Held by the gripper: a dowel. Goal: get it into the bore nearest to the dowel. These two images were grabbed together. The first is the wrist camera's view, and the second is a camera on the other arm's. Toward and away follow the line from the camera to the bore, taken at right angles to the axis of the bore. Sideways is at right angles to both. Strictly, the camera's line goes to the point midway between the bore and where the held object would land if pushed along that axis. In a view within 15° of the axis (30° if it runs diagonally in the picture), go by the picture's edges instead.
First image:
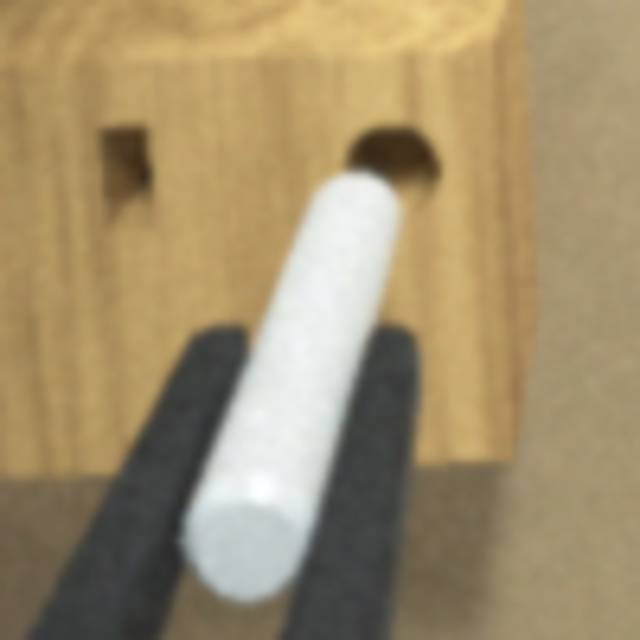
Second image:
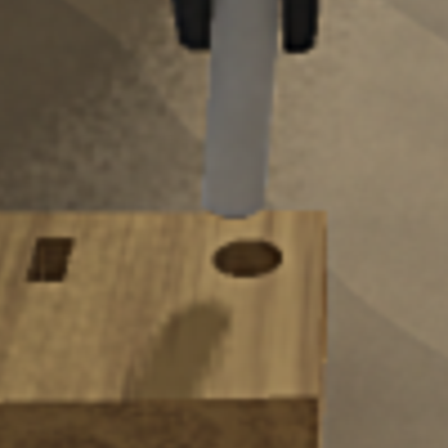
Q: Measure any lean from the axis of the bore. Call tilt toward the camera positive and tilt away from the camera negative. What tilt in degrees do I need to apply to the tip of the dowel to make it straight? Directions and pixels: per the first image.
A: +4°

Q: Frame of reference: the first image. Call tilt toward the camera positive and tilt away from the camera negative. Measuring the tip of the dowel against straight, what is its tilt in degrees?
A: -4°

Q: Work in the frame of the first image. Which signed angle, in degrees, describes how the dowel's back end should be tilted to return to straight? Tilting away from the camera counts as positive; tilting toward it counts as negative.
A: +4°

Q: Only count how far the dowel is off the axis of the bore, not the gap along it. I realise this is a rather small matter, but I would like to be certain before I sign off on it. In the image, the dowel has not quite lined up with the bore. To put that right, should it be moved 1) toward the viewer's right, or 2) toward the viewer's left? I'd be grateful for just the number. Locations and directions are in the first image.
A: 1

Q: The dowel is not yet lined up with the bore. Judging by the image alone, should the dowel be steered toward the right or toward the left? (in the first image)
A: Toward the right

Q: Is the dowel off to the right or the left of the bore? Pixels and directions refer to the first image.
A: It's off to the left.

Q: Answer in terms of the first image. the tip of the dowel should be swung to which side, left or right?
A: right

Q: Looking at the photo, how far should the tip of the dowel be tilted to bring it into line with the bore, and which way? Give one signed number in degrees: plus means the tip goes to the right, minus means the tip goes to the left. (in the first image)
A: 3°
